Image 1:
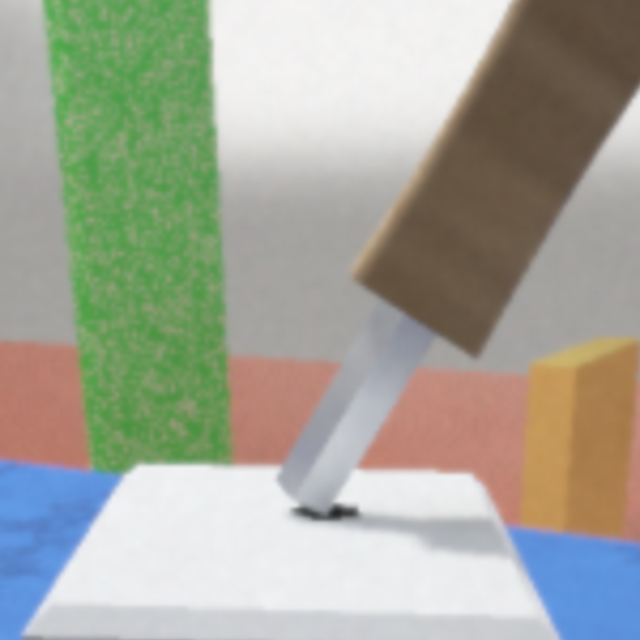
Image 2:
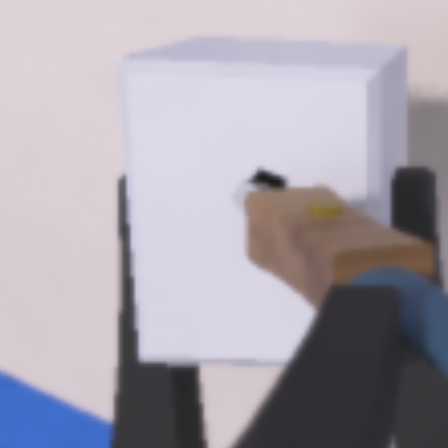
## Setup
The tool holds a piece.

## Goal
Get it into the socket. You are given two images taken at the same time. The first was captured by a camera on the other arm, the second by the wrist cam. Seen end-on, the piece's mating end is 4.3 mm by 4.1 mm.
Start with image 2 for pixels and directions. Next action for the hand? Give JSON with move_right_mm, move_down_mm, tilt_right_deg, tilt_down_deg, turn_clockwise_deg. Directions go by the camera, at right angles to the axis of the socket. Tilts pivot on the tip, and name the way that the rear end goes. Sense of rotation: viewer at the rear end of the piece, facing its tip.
{"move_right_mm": 1.7, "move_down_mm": -0.4, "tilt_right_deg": -29, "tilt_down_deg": -2, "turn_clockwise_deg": 0}
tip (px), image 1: [302, 497]
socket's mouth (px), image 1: [327, 511]
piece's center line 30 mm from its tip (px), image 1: [565, 59]
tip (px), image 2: [249, 196]
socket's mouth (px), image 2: [266, 191]
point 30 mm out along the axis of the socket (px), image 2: [197, 258]
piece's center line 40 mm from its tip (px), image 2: [394, 296]
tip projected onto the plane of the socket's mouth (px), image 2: [251, 194]
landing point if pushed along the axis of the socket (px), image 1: [302, 512]
